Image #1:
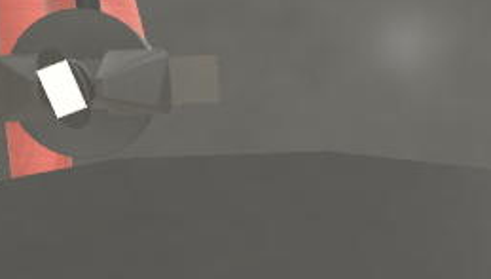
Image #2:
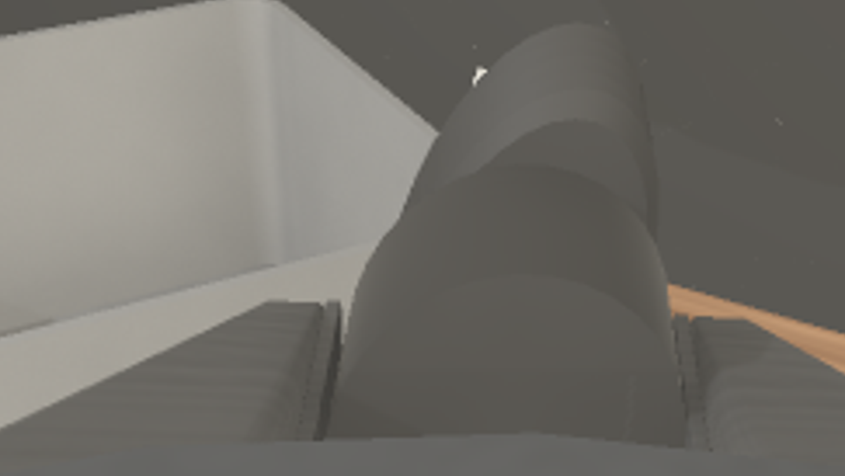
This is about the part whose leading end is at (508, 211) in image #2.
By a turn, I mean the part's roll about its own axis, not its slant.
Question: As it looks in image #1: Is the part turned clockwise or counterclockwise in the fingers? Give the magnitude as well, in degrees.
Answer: Counterclockwise, 18°

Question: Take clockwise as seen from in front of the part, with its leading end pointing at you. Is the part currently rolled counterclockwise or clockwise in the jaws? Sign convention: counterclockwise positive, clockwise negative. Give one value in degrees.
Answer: 18

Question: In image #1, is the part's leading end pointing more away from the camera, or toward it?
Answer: Toward

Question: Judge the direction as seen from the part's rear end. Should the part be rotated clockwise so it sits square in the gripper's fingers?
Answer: No

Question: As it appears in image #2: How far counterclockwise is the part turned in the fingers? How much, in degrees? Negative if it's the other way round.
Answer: -18
